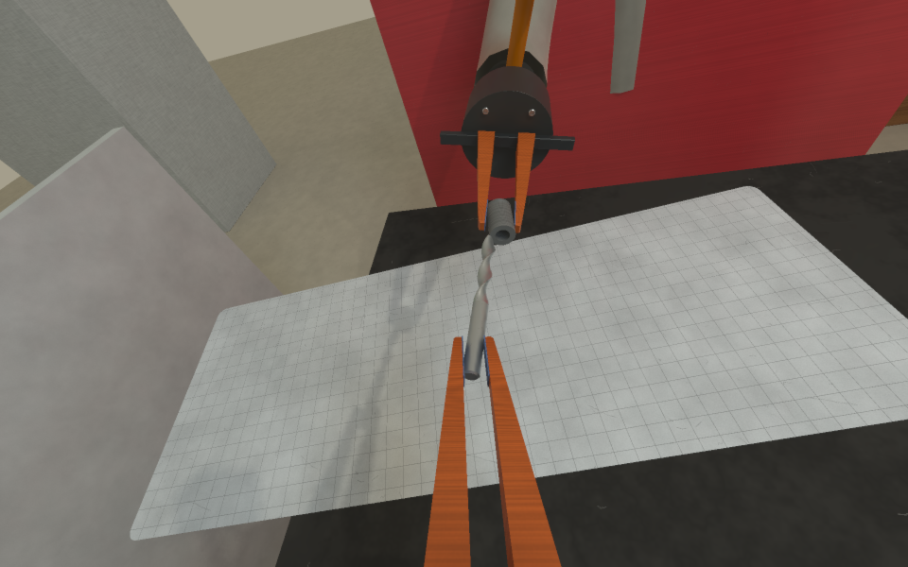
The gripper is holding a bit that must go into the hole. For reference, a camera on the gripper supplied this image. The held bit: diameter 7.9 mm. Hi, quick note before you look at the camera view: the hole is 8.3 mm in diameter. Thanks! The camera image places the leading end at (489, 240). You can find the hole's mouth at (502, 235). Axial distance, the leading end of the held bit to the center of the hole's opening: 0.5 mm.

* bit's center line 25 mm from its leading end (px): (485, 271)
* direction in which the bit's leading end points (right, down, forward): [0.17, -0.74, 0.65]
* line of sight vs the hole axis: 42 degrees
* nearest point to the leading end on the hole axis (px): (502, 236)
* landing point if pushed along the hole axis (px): (489, 239)

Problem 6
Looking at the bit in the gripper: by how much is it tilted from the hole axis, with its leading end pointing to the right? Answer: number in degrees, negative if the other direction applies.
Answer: 10

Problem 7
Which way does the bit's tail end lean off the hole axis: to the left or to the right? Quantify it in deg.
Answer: 10 degrees left

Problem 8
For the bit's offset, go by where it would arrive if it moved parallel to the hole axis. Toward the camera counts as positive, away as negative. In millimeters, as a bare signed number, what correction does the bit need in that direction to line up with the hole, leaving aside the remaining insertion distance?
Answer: 2
